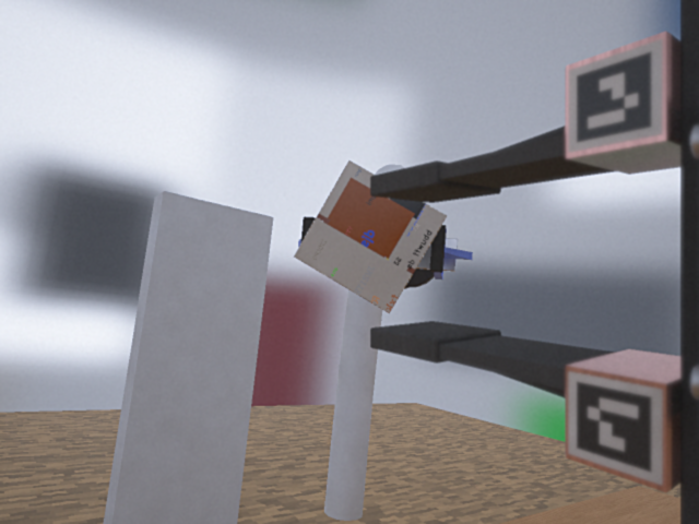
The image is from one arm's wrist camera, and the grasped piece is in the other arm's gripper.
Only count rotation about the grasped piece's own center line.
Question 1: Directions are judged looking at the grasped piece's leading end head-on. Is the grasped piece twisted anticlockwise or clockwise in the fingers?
clockwise
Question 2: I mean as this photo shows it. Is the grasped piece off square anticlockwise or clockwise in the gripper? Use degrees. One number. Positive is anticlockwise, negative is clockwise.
-26
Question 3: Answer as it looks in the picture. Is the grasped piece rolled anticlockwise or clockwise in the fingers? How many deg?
26° clockwise
